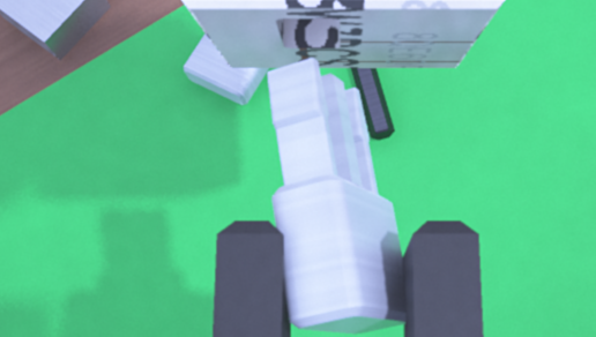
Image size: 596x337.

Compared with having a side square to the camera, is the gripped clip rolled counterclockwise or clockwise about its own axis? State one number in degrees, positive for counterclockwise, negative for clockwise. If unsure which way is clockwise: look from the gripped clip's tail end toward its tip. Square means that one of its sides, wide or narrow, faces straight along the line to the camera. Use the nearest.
20

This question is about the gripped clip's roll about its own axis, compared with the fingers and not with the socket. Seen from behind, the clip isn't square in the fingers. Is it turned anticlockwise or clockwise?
anticlockwise

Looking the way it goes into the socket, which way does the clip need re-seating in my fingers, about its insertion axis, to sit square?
Clockwise

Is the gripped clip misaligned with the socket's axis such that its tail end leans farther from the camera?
no

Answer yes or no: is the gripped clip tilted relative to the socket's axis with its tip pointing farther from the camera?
yes

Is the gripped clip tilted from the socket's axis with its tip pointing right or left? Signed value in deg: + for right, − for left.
-9

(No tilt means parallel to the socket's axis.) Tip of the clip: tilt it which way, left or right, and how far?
9° to the right

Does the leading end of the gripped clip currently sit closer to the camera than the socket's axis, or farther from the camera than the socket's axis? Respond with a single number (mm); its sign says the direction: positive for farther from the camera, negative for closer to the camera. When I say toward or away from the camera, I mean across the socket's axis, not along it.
10

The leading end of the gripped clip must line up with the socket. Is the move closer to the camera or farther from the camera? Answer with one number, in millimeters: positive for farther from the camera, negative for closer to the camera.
-10

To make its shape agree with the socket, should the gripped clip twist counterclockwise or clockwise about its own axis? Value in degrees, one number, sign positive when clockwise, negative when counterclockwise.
21

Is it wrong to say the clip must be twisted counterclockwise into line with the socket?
Yes

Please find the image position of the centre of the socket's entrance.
(310, 34)

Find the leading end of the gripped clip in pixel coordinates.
(315, 82)

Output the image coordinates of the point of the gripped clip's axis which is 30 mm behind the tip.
(350, 289)

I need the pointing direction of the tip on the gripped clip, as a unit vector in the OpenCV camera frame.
[-0.17, -0.92, 0.35]

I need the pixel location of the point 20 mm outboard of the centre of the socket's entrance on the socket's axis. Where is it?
(309, 183)

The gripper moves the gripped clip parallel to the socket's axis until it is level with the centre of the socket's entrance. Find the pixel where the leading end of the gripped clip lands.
(315, 48)
